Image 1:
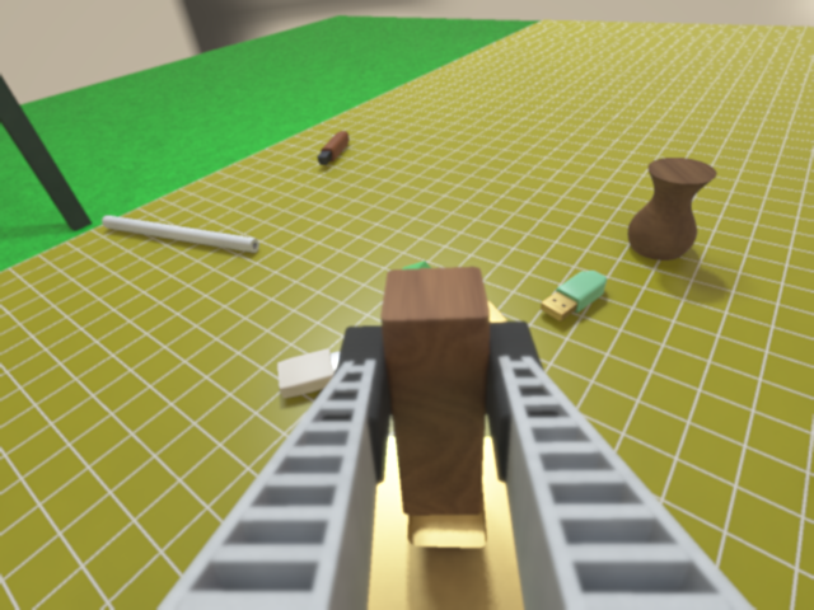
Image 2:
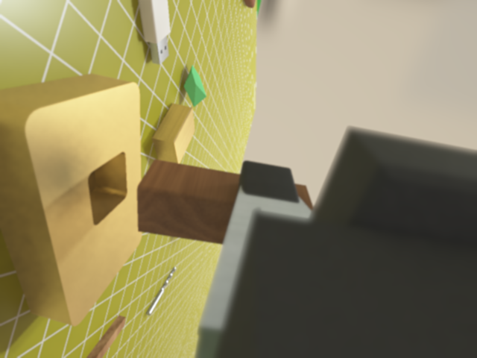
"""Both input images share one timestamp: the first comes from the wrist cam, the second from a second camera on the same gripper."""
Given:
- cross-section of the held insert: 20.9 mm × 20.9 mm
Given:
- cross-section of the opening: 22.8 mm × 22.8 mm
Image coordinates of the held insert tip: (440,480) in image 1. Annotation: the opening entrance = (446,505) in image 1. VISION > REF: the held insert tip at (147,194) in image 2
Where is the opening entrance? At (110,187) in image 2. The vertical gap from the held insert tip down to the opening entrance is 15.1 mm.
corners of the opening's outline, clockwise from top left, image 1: (410,470), (482,470), (488,547), (406,545)
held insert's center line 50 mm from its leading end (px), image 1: (435,333)
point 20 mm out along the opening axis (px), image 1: (444,471)
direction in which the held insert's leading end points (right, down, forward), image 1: [0.06, 0.85, 0.52]
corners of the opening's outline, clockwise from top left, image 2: (86,175), (125,149), (127,196), (94,228)
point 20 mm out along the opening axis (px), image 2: (159,199)
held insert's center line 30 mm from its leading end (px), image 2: (225,207)
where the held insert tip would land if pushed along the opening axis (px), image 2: (109,184)
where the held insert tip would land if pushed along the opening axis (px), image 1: (442,506)
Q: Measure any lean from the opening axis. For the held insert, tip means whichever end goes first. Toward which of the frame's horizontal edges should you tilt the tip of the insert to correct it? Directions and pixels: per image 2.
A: Toward the top edge
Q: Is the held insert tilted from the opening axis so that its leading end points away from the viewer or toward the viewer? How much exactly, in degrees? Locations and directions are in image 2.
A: toward, 8 degrees
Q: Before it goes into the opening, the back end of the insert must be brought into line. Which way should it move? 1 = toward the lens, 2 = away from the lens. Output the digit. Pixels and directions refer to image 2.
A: 1
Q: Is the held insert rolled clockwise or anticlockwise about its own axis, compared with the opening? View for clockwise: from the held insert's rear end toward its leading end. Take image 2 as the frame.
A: anticlockwise
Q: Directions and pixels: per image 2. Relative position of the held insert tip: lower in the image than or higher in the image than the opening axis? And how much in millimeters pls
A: higher, 0.8 mm
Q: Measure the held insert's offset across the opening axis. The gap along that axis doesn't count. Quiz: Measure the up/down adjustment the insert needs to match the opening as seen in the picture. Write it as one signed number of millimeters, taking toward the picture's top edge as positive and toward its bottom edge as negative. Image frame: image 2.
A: -0.8 mm
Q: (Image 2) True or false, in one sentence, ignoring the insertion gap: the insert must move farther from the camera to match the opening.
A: True, it must move farther from the camera.
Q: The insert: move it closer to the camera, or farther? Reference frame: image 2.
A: Farther
